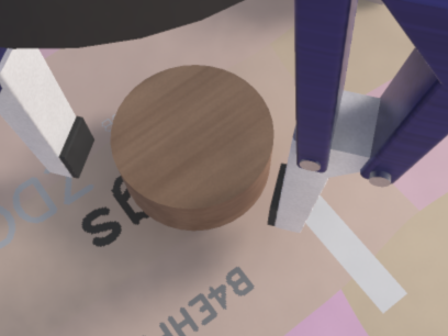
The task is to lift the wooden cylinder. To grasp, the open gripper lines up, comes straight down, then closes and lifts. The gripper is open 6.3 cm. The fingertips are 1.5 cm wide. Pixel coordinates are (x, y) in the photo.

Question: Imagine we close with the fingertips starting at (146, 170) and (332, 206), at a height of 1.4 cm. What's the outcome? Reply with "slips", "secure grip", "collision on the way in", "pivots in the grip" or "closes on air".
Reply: collision on the way in
